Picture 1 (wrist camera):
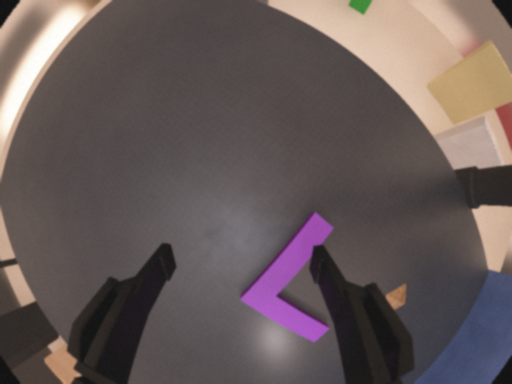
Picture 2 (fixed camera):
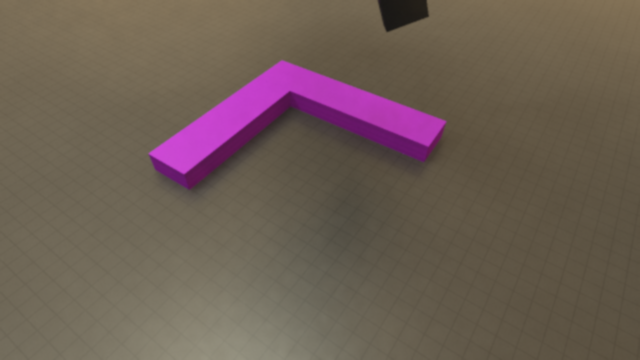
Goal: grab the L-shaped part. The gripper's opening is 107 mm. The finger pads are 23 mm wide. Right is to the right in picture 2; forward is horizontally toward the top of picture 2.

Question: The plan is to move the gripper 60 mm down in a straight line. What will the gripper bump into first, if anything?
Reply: The L-shaped part
